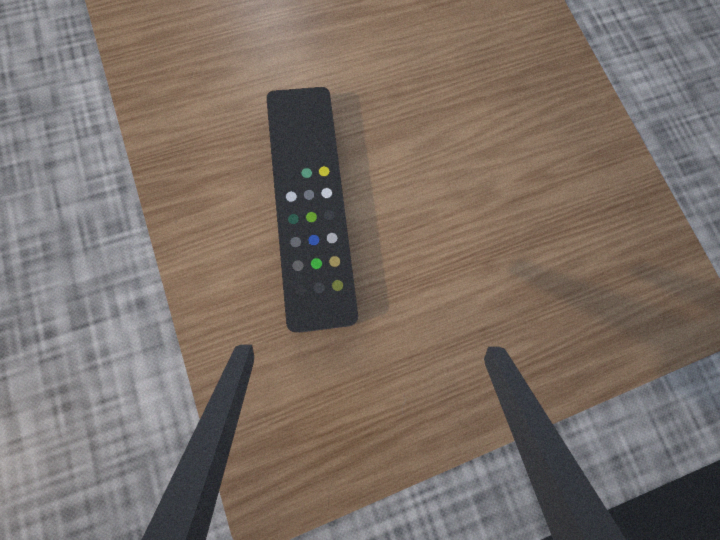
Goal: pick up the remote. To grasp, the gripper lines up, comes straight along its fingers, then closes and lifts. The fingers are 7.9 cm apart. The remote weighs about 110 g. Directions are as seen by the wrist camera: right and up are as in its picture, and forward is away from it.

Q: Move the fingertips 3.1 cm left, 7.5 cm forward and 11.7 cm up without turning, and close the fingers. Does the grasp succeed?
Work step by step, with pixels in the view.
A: Open fingertips: (238, 106) and (381, 111)
Their height above the table: 6.8 cm
Way in: clear.
Between the pads: nothing. They close 6.7 cm short of it.
Answer: No.

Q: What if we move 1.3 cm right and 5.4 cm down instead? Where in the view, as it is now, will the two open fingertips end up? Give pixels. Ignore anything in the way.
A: (291, 513) and (523, 509)
